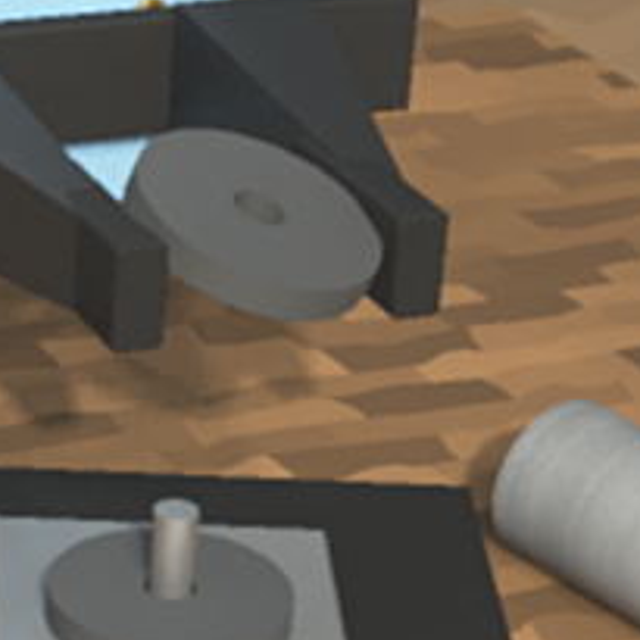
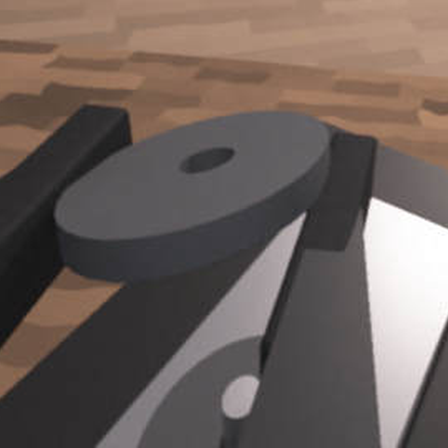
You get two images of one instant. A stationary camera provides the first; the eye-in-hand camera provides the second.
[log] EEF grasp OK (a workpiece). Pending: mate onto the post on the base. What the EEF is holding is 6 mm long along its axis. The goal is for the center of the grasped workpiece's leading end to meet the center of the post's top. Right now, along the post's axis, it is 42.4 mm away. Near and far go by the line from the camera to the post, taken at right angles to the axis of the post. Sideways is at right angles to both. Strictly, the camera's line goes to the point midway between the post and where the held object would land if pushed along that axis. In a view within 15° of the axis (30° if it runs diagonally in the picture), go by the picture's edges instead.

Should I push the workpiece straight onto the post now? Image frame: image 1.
No. Tilt the workpiece's top 18 degrees to the left and 8 degrees further from the camera, pivoting on its lower end. Shift the workpiece 6.0 mm to the left. Then guide it straight on.
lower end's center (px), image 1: (243, 240)
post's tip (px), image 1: (176, 510)
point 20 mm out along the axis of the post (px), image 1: (187, 383)
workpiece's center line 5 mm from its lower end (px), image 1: (257, 211)
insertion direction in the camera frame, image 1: [-0.03, 0.89, 0.46]
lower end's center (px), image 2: (211, 194)
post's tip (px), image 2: (241, 396)
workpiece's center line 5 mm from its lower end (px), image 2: (207, 163)
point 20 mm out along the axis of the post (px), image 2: (240, 318)
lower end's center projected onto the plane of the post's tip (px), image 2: (219, 374)
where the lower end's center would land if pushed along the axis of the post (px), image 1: (219, 515)
